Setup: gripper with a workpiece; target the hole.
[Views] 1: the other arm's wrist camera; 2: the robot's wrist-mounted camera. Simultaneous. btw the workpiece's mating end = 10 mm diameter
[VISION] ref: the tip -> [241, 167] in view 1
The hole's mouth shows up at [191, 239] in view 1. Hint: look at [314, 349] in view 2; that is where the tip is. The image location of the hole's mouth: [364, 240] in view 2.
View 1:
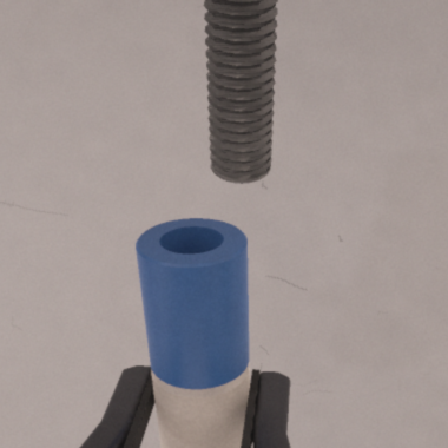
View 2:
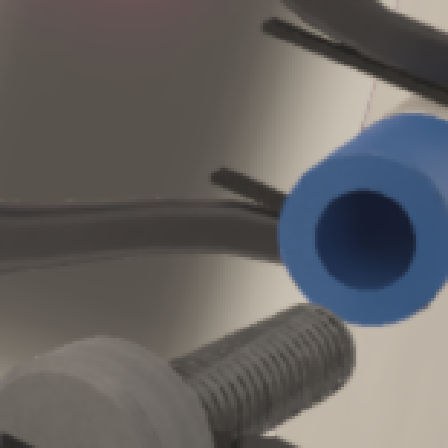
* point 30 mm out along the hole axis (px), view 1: [178, 48]
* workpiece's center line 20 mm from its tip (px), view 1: [241, 38]
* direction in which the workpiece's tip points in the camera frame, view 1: [-0.03, 0.67, 0.74]
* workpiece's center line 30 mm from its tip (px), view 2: [148, 433]
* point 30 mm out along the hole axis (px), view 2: [285, 319]
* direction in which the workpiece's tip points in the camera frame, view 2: [0.51, -0.24, 0.82]
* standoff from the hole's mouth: 12.4 mm
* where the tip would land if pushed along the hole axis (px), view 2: [344, 315]
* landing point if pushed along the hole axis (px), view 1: [242, 239]
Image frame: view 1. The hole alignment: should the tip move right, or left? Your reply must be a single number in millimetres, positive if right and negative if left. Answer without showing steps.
-8.7
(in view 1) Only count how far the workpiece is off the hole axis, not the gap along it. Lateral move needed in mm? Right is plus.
-8.7 mm
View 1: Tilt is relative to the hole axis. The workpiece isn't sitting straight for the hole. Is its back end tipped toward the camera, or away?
Toward
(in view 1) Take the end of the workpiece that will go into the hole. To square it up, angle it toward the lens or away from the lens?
Toward the lens
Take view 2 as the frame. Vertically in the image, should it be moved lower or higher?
Higher
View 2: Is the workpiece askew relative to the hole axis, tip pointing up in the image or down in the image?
down
